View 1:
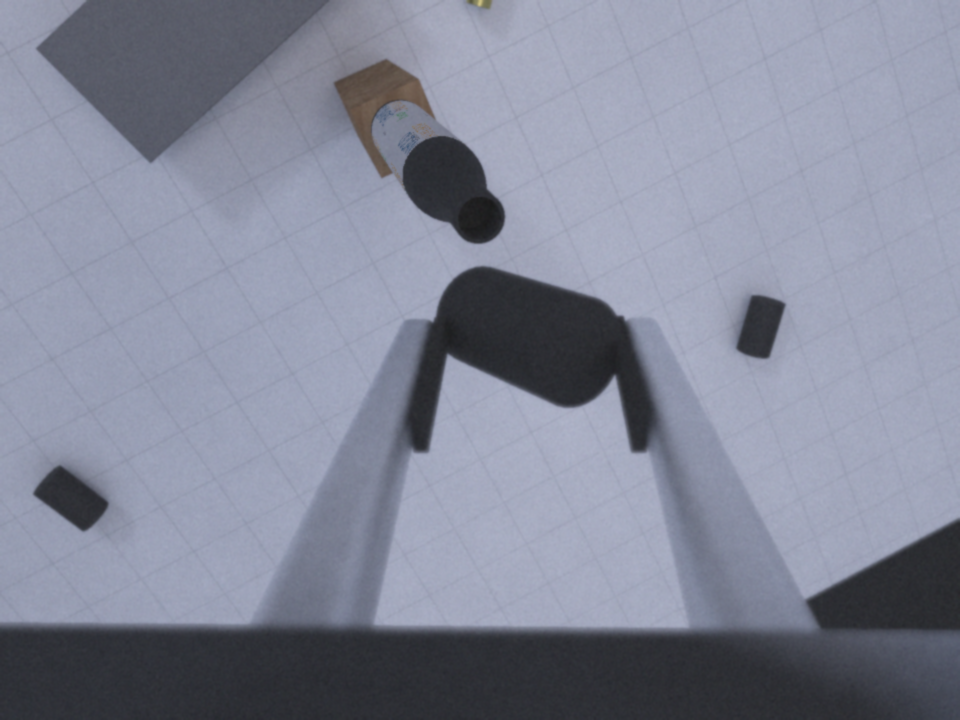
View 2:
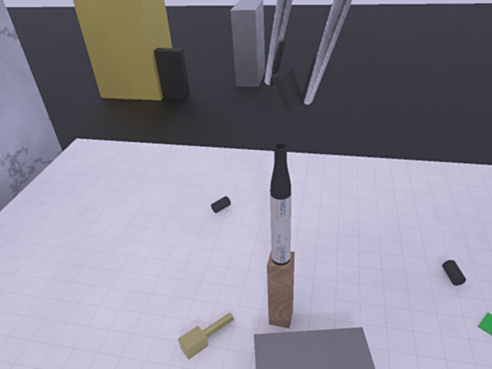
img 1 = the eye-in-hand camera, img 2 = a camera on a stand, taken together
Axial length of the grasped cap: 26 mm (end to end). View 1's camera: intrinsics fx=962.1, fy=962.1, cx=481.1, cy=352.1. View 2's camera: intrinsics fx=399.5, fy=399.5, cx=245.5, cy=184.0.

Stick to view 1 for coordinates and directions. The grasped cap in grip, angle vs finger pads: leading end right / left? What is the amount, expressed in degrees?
left, 35°
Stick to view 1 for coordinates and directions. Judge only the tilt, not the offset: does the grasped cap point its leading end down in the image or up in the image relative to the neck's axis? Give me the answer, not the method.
down
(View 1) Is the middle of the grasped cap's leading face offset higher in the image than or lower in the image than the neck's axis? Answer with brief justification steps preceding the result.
Leading end at (477, 315), neck at (479, 218)
Gap along the axis ≈ 32.1 mm
Pushed straight on, it lands at (445, 262)
Its miss has a component of 42.9 px down in the image
Scale that way ≈ 5.15 px/mm
Offset = 42.9 / 5.15 = 8.3 mm
Final answer: lower
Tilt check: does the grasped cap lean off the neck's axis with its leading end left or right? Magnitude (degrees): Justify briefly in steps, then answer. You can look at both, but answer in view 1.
Leading end at (477, 315)
20 mm back along its center line: (552, 342)
If it were straight, that would be at (505, 358)
The difference has a component of 49.5 px right
At about 6.85 px/mm, that's 49.5 / 6.85 = 7.2 mm
Its back end leans asin(7.2 / 20) = 21° that way, so its leading end points left
Final answer: left, 21°
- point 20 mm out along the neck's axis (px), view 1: (502, 244)
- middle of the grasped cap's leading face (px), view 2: (294, 106)
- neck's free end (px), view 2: (280, 146)
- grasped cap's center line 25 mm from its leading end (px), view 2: (282, 73)
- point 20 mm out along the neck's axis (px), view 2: (280, 123)
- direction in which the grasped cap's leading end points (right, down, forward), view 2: [0.38, 0.83, 0.42]
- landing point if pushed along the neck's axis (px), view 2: (293, 143)
